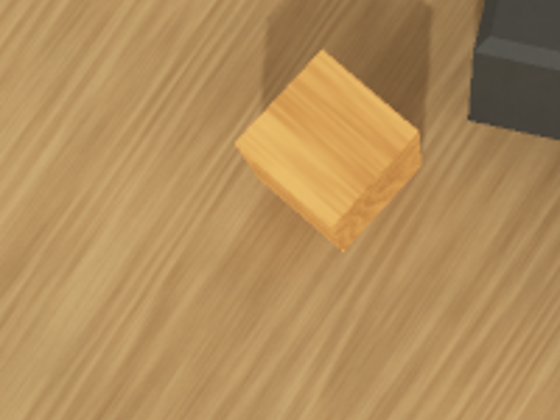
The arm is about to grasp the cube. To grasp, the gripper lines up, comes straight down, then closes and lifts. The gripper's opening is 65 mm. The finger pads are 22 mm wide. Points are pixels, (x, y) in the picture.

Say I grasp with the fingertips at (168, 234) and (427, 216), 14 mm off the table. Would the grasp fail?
Yes.
